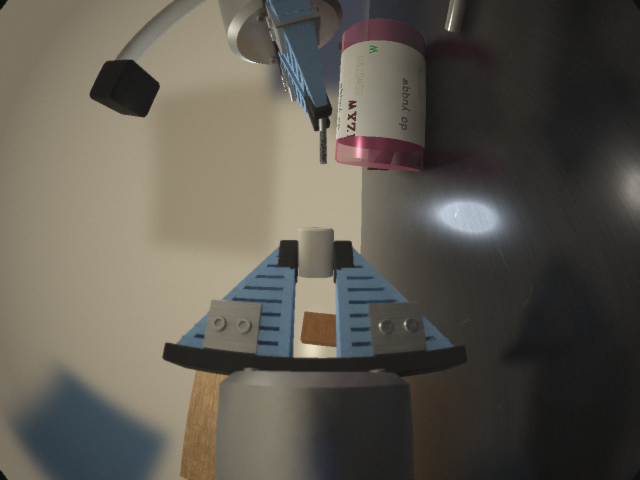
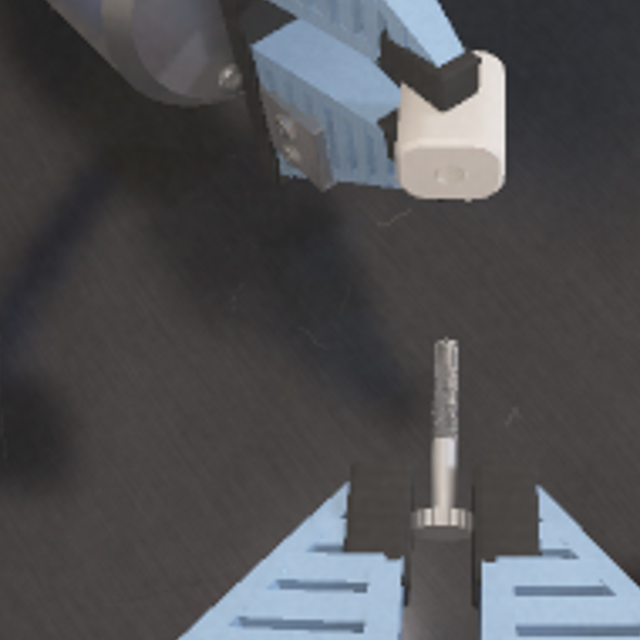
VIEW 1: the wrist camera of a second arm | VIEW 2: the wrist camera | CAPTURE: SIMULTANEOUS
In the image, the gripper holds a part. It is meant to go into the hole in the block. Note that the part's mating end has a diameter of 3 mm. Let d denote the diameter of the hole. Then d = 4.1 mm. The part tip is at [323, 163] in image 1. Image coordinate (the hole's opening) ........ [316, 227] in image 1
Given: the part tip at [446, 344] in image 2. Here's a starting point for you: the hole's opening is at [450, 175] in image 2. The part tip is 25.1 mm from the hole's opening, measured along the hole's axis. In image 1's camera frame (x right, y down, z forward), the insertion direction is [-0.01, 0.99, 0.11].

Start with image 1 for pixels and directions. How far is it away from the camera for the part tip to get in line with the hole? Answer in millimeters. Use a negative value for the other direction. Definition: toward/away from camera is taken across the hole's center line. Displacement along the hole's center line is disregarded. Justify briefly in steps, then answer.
Image 1: leading end at [323, 163], hole at [316, 227]
Image 2: leading end at [446, 344], hole at [450, 175]
Let g be the gap along the axis, d the offset away from image 1's camera, and s the offset to the right in image 1
s ≈ 2.2 mm
In image 1 it looks 25.0 mm out along the axis: 1.0 g + 0.06 d = 25.0
In image 2 it looks 0.1 mm across the axis (right is positive): 1.0 d - 0.01 s = 0.1
Solving: g = 25.0 mm, d = 0.1 mm
Answer: -0.1

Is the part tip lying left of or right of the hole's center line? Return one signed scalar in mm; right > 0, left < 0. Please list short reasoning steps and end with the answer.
Leading end at [323, 163], hole at [316, 227]
Gap along the axis ≈ 25.1 mm
Pushed straight in, it lands at [322, 227]
Its miss has a component of 5.6 px right
Scale that way ≈ 2.59 px/mm
Offset = 5.6 / 2.59 = 2.2 mm
Answer: 2.2
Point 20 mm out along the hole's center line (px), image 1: [317, 176]
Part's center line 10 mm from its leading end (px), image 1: [323, 139]
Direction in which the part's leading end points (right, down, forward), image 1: [0.01, 0.99, 0.11]
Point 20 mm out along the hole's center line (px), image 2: [447, 300]
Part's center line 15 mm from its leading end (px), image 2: [444, 457]
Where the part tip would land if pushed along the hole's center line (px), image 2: [451, 184]

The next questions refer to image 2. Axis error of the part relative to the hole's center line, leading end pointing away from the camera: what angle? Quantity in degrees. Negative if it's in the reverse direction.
1

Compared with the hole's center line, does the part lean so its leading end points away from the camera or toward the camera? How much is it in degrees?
1 degree away
